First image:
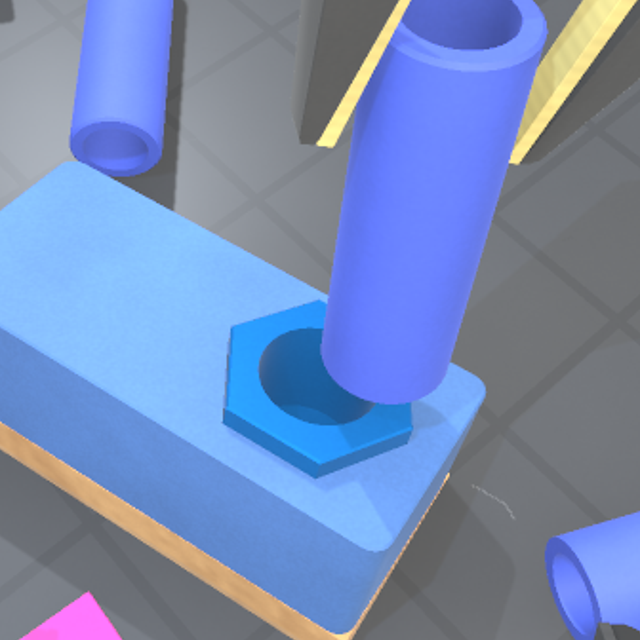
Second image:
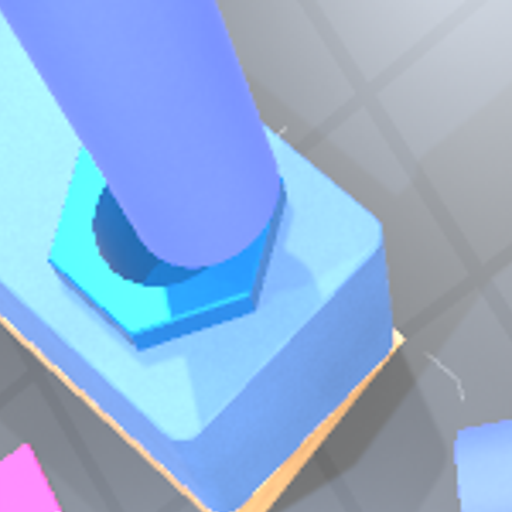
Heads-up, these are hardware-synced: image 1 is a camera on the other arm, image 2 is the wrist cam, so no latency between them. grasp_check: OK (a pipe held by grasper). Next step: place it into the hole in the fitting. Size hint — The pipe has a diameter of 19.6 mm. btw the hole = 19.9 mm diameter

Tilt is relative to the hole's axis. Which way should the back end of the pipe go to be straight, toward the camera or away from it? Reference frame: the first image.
Away from the camera, by 2.8°.
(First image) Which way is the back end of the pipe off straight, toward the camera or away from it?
Toward the camera, by 2.8°.
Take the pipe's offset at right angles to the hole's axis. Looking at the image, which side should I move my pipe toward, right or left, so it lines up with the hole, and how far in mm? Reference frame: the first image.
Left, 8 mm
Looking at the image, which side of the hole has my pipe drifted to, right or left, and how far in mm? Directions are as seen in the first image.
Right, 8 mm
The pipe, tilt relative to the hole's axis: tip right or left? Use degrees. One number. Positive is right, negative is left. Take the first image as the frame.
4.6
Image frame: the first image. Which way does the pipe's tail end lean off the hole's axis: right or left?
Left
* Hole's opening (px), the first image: (320, 374)
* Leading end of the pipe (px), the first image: (384, 352)
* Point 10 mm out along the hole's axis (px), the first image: (332, 333)
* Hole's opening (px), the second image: (163, 217)
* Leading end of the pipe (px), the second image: (204, 193)
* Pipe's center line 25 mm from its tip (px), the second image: (128, 40)
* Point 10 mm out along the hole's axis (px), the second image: (142, 167)
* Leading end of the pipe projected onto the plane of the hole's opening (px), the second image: (219, 236)
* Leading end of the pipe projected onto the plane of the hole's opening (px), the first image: (372, 387)
